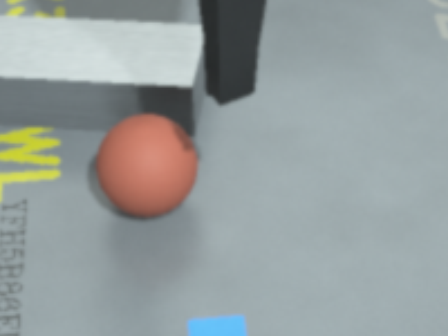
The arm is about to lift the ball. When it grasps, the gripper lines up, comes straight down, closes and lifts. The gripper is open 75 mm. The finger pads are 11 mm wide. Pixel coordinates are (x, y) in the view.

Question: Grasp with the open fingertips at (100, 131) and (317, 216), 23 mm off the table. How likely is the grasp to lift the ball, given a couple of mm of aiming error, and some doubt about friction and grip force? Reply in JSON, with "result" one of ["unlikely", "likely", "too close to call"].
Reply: {"result": "too close to call"}
